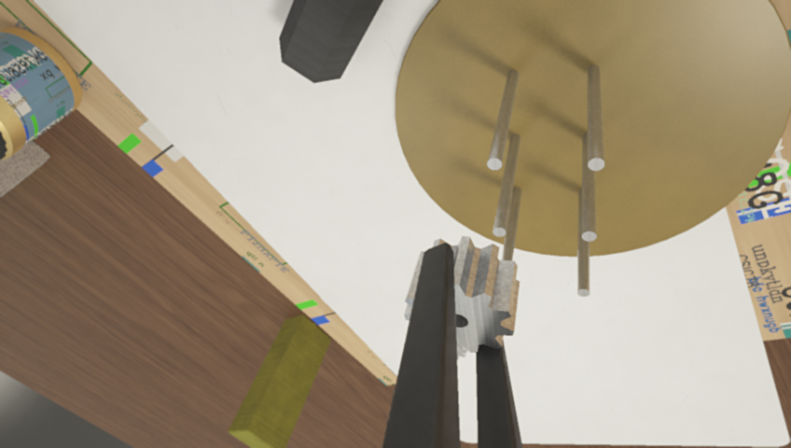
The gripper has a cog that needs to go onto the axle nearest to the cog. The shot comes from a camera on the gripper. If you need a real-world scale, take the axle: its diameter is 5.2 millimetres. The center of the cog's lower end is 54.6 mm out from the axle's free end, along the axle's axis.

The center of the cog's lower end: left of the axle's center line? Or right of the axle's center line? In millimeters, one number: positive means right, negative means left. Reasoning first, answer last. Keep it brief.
Leading end at (467, 272), axle at (494, 164)
Gap along the axis ≈ 54.6 mm
Pushed straight on, it lands at (492, 157)
Its miss has a component of 3.4 px left
Scale that way ≈ 2.83 px/mm
Offset = 3.4 / 2.83 = 1.2 mm
Final answer: -1.2
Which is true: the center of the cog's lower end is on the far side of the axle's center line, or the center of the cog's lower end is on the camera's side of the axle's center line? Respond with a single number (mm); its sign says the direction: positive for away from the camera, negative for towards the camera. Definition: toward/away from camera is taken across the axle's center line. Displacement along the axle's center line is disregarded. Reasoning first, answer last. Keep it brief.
Leading end at (467, 272), axle at (494, 164)
Gap along the axis ≈ 54.6 mm
Pushed straight on, it lands at (492, 157)
Its miss has a component of 5.9 px towards the camera
Scale that way ≈ 2.27 px/mm
Offset = 5.9 / 2.27 = 2.6 mm
Final answer: -2.6
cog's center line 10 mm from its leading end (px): (461, 300)
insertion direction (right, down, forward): [0.26, -0.68, 0.68]
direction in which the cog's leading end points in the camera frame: [0.26, -0.68, 0.68]
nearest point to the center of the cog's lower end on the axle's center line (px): (470, 279)
